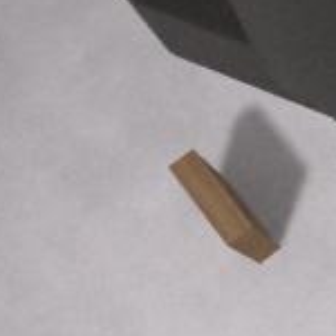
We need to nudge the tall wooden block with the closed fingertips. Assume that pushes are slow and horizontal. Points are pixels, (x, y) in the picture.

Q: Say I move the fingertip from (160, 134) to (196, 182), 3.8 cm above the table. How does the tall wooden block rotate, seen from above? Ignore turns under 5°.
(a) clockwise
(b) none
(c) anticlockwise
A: b
